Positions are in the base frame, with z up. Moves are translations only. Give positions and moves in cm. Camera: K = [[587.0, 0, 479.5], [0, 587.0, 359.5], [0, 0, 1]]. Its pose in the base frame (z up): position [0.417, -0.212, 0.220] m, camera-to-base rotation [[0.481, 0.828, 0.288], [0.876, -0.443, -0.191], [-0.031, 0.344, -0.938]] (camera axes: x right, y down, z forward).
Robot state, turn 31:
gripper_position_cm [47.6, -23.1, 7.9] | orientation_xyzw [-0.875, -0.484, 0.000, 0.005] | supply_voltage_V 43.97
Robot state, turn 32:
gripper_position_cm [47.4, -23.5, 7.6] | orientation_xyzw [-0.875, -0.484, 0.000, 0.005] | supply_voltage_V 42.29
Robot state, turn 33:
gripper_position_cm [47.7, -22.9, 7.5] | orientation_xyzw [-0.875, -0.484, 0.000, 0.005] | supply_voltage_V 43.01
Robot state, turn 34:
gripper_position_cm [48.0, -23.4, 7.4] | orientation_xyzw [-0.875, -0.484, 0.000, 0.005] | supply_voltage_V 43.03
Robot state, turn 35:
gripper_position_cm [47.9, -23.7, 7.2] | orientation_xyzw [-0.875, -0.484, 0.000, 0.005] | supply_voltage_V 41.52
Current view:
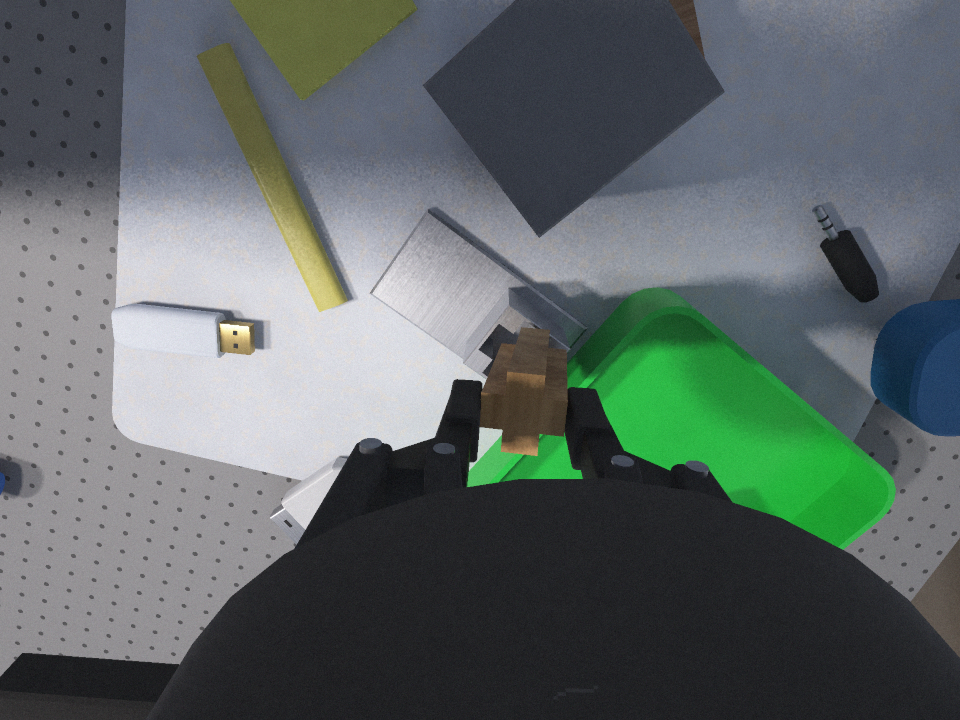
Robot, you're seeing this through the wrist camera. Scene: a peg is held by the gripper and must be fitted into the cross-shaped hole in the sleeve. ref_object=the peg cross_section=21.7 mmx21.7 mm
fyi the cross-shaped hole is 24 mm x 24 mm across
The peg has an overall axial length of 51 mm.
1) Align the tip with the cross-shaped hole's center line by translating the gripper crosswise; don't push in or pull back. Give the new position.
[47.7, -24.2, 7.2]
